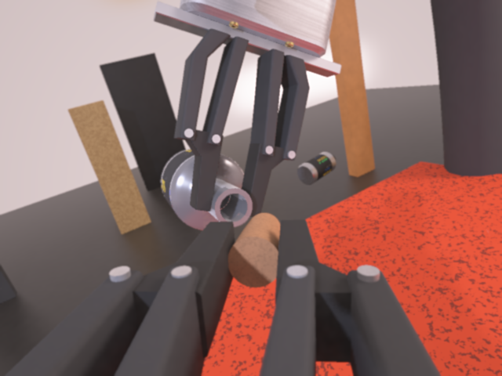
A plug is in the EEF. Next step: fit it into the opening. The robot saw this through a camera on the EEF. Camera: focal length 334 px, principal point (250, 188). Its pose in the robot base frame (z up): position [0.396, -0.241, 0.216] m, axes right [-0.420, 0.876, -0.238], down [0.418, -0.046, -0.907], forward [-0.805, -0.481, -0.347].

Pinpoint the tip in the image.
(264, 228)

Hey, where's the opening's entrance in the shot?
(233, 207)

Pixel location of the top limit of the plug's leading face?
(264, 213)

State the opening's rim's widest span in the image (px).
29 px

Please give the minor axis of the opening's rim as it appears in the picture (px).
27 px

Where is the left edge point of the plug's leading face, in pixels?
(248, 228)

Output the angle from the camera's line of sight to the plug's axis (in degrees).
16 degrees

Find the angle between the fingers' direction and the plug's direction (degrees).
7 degrees

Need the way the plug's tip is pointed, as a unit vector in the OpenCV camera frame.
[0.12, -0.14, 0.98]

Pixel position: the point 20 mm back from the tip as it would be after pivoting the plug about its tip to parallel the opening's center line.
(286, 243)

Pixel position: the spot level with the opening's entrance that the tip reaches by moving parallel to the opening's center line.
(230, 206)

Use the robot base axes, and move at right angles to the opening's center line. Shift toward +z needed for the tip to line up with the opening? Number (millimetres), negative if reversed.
-1.6

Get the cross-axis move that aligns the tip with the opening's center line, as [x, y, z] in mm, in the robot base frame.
[-1.1, 1.1, -1.6]

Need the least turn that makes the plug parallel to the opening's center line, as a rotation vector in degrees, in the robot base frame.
[-9, 5, 27]

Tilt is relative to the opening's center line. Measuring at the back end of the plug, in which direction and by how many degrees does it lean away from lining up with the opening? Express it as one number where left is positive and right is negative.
+28°
